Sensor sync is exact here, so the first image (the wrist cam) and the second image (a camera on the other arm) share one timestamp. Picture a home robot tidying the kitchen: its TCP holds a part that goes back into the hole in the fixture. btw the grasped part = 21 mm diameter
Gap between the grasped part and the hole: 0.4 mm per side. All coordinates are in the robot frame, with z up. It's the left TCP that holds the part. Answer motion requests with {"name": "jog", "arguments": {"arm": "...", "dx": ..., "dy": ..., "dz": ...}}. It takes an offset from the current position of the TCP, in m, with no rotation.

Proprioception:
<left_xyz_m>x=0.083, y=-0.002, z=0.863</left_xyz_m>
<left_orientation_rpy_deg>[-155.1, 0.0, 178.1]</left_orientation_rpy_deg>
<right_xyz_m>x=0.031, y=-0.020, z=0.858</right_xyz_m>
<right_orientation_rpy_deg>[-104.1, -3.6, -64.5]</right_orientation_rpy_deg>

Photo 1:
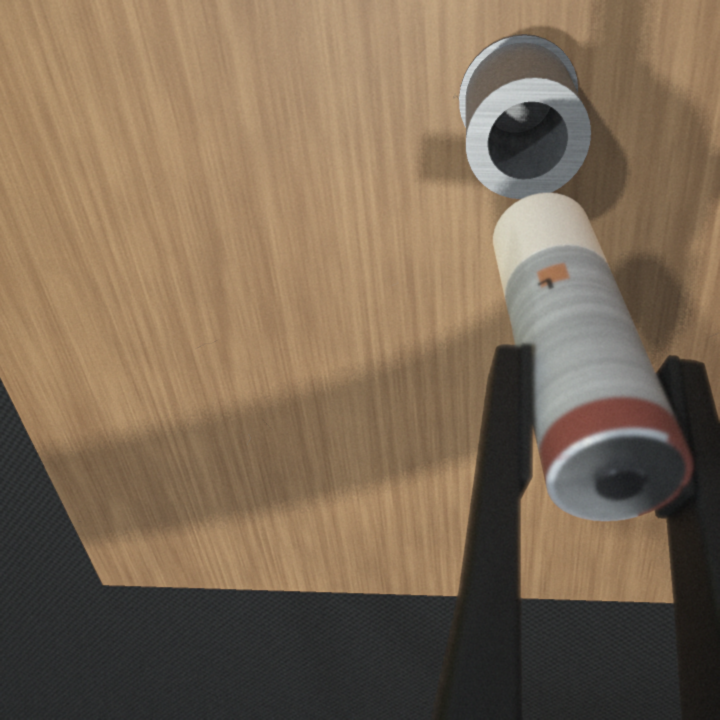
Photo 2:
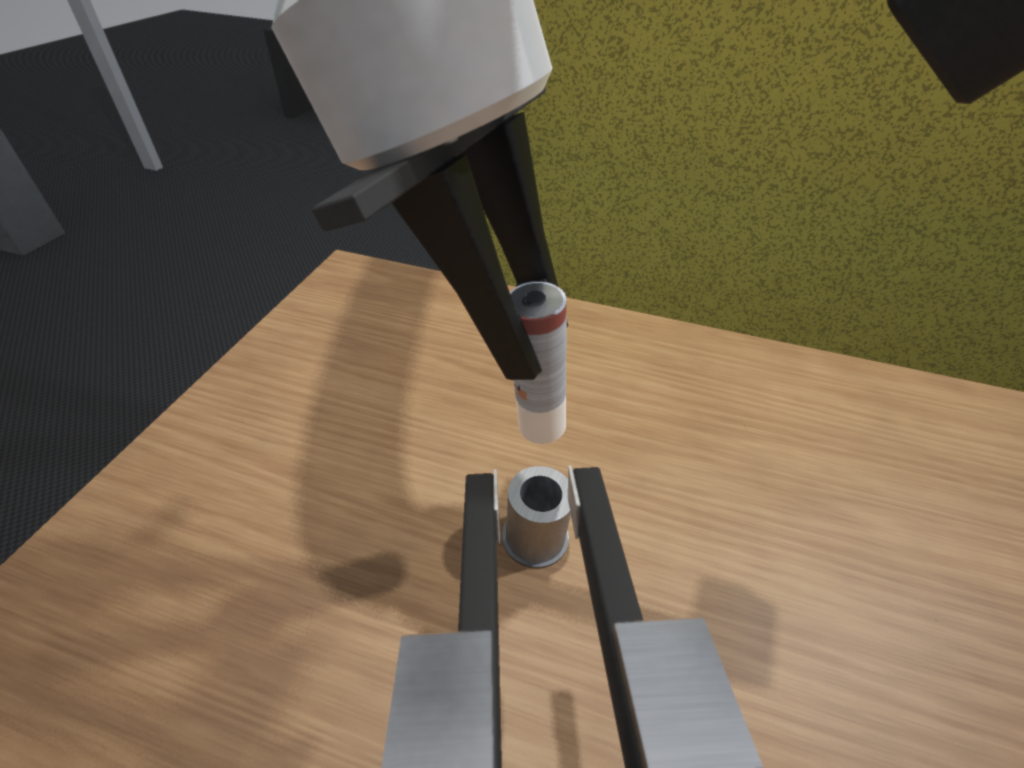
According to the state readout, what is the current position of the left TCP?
x=0.083, y=-0.002, z=0.863

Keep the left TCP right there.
{"name": "jog", "arguments": {"arm": "left", "dx": 0.000, "dy": 0.000, "dz": 0.000}}

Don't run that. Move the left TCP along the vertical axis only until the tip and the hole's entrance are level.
{"name": "jog", "arguments": {"arm": "left", "dx": 0.000, "dy": 0.000, "dz": -0.051}}
